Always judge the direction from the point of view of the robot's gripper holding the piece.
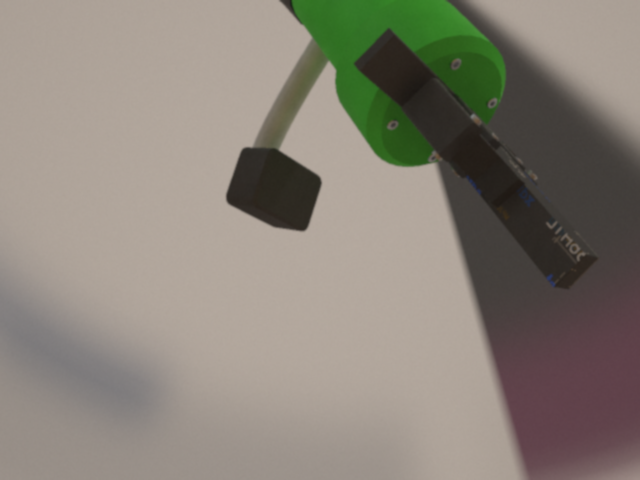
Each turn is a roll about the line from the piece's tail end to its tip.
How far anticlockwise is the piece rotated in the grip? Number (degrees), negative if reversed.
-16
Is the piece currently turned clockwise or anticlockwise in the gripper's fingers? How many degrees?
16° clockwise
